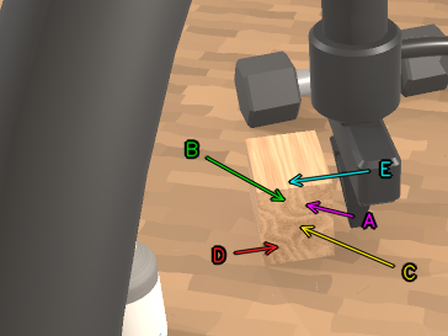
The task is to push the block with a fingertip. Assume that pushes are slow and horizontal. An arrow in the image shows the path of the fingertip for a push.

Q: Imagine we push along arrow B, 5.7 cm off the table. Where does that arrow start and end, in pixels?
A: From [206, 157] to [283, 199]

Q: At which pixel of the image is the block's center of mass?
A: [289, 196]

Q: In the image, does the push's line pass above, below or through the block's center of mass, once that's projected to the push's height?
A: Below it

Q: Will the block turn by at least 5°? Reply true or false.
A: true
